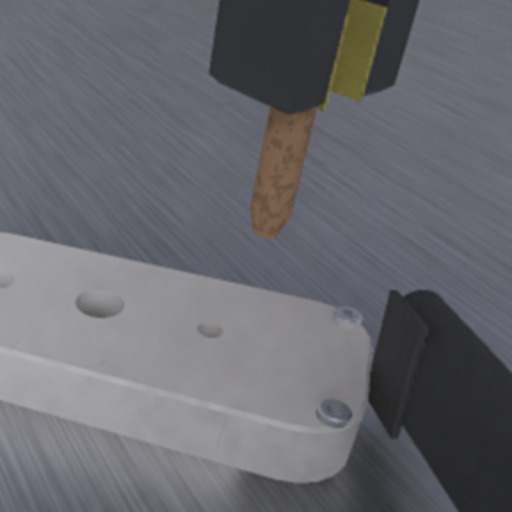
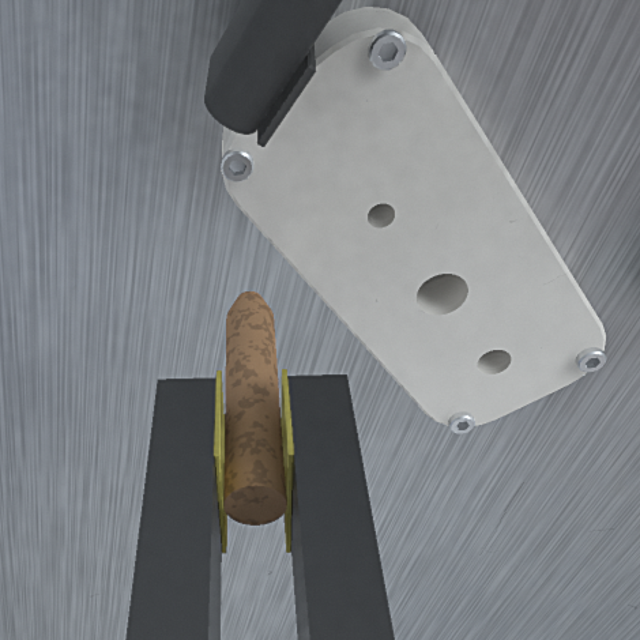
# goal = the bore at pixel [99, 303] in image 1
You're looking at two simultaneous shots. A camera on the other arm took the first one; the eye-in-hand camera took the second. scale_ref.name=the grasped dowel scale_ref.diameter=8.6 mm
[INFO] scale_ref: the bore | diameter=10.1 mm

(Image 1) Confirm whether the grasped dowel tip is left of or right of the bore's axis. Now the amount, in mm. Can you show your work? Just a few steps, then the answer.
Leading end at (265, 232), bore at (99, 303)
Gap along the axis ≈ 8.9 mm
Pushed straight in, it lands at (258, 267)
Its miss has a component of 150.9 px right
Scale that way ≈ 4.76 px/mm
Offset = 150.9 / 4.76 = 31.7 mm
=> 31.7 mm right
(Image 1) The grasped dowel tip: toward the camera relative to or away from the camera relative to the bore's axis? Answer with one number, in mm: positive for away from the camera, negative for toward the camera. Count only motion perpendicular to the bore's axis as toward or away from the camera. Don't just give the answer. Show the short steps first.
Image 1: leading end at (265, 232), bore at (99, 303)
Image 2: leading end at (249, 302), bore at (442, 294)
Let g be the gap along the axis, d the offset away from image 1's camera, and s the offset to the right in image 1
s ≈ 31.7 mm
In image 1 it looks 17.8 mm out along the axis: 0.82 g + 0.57 d - 0.07 s = 17.8
In image 2 it looks -32.4 mm across the axis (right is positive): -0.93 d - 0.37 s = -32.4
Solving: g = 9.0 mm, d = 22.2 mm
=> 22.2
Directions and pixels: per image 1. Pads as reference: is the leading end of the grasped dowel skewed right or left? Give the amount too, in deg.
0°
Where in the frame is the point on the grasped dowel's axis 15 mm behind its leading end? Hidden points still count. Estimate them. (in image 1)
(280, 168)
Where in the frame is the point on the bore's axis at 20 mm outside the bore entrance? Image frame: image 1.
(106, 217)
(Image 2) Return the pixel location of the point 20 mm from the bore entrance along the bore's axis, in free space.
(466, 359)
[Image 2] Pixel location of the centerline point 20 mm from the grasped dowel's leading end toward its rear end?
(251, 373)
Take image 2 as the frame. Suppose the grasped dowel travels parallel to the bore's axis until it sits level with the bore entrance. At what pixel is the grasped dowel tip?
(249, 275)
